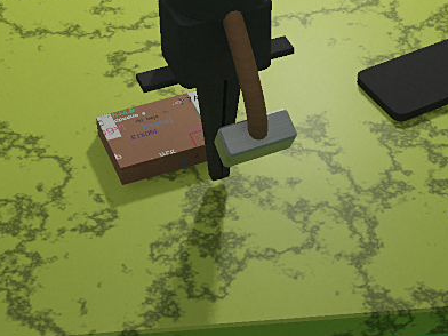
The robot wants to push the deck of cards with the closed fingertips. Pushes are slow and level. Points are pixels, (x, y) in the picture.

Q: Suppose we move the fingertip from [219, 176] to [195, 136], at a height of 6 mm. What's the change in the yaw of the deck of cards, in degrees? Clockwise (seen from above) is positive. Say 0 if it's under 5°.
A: -21
